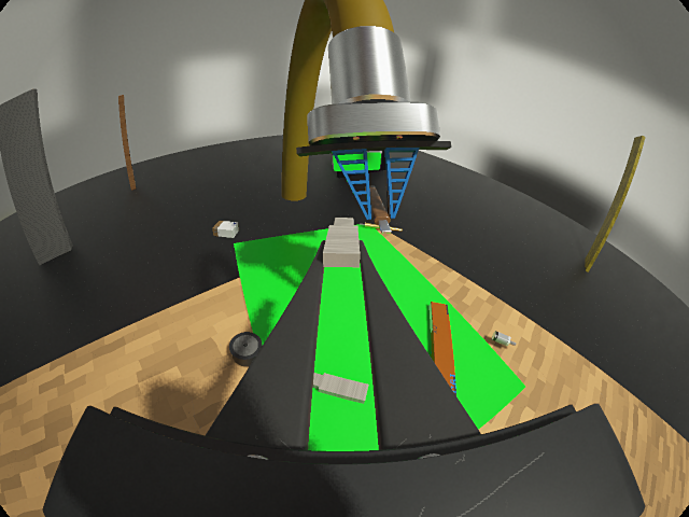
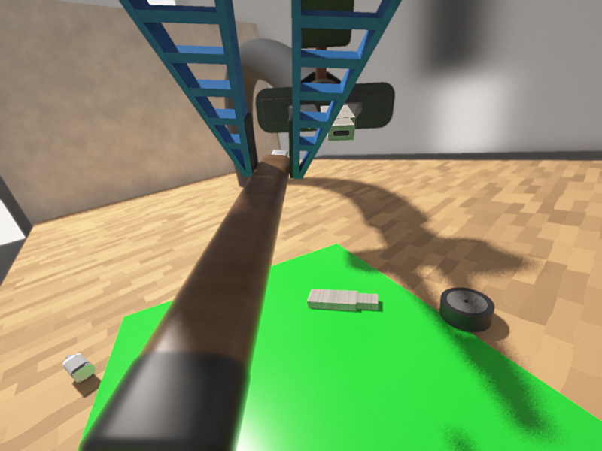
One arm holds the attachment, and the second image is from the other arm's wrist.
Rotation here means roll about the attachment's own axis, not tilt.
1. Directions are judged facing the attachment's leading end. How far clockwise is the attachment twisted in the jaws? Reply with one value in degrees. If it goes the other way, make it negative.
-0.1
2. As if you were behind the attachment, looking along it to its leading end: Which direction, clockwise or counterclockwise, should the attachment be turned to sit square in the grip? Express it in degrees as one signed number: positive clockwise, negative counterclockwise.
-0.1
